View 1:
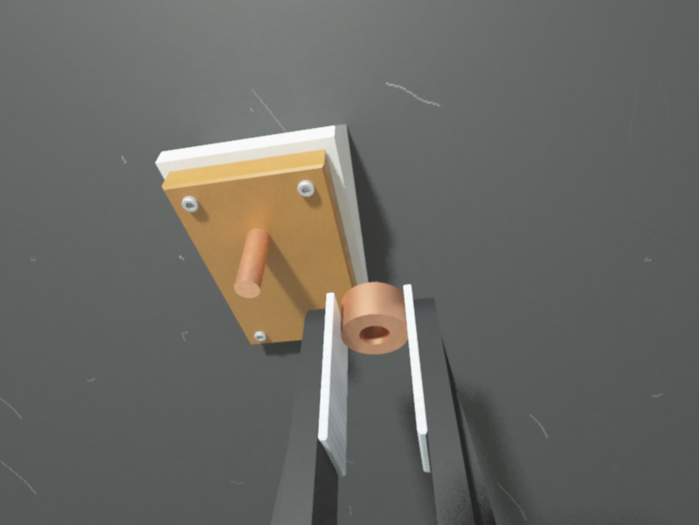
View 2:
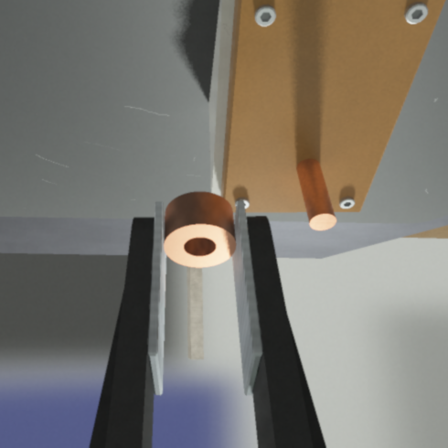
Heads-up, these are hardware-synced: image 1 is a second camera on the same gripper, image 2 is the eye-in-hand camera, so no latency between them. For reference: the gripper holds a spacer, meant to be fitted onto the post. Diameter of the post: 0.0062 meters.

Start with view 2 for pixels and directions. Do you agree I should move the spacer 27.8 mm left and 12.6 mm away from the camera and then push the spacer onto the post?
Not yet. That move goes the wrong way. Move the spacer 27.8 mm right and 12.6 mm away from the camera. Then push it straight on.
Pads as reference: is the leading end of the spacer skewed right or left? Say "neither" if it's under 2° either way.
neither
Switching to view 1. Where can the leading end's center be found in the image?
(373, 303)
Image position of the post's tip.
(247, 289)
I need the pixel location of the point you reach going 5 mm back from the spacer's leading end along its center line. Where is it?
(374, 319)
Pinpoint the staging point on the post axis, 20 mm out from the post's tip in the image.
(231, 361)
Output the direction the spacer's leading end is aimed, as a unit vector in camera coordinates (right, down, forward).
[0.01, -0.72, 0.70]
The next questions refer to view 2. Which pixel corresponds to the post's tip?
(322, 222)
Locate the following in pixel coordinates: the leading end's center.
(198, 213)
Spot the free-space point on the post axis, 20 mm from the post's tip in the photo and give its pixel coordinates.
(342, 297)
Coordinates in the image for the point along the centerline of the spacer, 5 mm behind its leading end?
(199, 230)
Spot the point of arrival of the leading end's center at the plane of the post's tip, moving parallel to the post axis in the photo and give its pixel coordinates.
(198, 204)
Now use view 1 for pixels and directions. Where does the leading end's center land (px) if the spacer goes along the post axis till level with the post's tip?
(373, 294)
